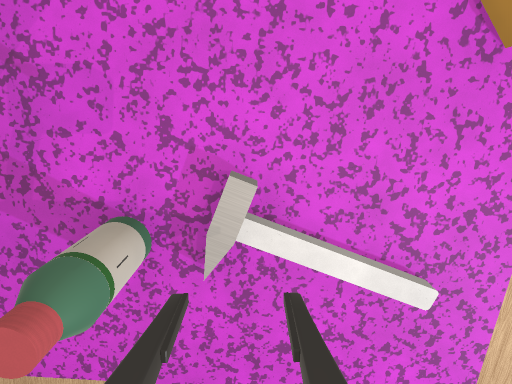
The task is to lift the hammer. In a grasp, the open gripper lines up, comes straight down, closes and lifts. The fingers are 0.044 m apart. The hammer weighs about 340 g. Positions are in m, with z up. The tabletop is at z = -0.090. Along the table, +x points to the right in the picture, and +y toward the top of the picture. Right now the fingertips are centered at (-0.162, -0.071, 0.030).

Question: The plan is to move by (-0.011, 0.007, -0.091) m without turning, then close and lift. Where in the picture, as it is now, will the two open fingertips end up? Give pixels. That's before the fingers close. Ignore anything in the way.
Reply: (199, 219) and (256, 219)

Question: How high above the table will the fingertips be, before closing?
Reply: 0.029 m

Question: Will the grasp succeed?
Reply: No

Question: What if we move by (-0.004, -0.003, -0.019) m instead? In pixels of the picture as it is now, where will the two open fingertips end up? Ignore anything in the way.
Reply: (188, 281) and (271, 281)

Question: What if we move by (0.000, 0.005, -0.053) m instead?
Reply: (206, 241) and (275, 241)

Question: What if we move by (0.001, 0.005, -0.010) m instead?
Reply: (193, 276) and (282, 275)

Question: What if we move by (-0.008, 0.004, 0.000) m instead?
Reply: (171, 289) and (266, 288)

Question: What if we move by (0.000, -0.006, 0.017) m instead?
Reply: (180, 335) and (287, 334)

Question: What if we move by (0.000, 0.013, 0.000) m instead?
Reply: (187, 272) and (284, 272)

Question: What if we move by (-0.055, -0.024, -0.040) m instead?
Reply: (116, 293) and (188, 293)

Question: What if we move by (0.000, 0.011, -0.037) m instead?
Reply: (201, 242) and (277, 242)
